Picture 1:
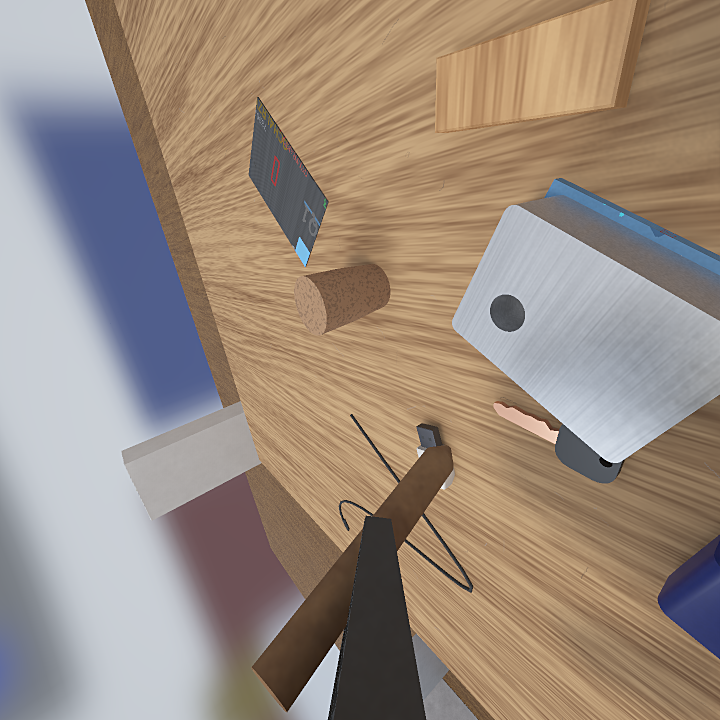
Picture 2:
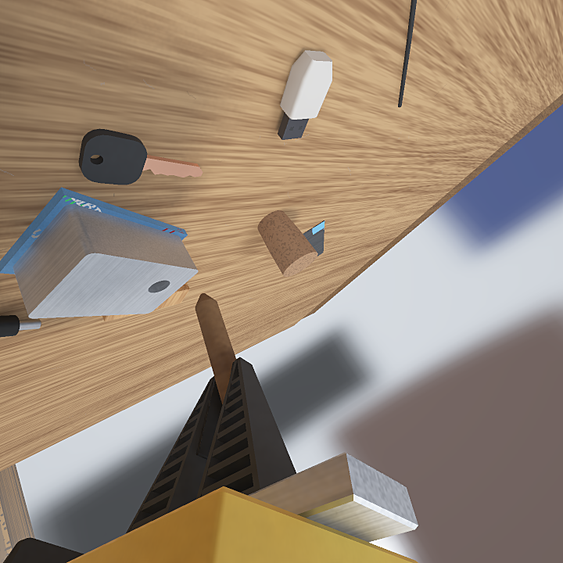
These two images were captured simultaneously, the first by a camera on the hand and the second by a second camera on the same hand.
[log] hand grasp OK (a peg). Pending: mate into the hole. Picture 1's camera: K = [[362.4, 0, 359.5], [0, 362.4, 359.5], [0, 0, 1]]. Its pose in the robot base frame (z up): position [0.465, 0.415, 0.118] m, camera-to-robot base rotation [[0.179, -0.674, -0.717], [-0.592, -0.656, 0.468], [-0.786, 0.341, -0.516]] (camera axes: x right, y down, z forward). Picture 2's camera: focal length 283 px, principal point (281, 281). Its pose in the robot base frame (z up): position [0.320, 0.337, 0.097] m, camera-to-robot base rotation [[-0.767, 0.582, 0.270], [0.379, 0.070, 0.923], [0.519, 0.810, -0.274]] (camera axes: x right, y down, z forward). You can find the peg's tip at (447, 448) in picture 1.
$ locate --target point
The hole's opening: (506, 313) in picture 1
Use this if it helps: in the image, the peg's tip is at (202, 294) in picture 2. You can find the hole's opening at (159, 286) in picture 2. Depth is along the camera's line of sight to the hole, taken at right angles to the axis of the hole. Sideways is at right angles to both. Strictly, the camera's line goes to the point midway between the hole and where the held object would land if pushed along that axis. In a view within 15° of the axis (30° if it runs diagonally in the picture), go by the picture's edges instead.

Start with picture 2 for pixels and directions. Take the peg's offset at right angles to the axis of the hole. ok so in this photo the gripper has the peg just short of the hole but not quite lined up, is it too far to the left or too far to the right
too far to the right
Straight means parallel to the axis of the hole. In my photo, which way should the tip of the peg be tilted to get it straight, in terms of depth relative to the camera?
Toward the camera
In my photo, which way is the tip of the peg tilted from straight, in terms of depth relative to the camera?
Away from the camera
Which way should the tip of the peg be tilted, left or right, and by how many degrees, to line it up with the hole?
Left, 9.8 degrees
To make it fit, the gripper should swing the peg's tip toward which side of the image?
Left
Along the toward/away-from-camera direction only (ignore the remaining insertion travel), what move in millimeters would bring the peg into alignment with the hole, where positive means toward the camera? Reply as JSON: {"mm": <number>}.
{"mm": -29.3}
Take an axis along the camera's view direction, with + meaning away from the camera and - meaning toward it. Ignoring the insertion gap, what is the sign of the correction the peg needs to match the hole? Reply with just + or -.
+
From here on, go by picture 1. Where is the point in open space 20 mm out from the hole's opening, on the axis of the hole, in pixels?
(461, 334)
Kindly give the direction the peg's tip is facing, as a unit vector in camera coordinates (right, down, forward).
[0.61, -0.46, 0.64]
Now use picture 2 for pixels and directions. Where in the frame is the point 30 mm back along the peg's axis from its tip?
(224, 363)
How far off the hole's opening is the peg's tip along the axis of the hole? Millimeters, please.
25.7 mm
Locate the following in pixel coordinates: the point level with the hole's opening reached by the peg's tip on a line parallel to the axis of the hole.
(176, 245)
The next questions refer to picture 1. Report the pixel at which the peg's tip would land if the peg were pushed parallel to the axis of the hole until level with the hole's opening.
(500, 410)
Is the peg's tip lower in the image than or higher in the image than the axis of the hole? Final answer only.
Lower
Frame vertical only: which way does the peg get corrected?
Toward the top
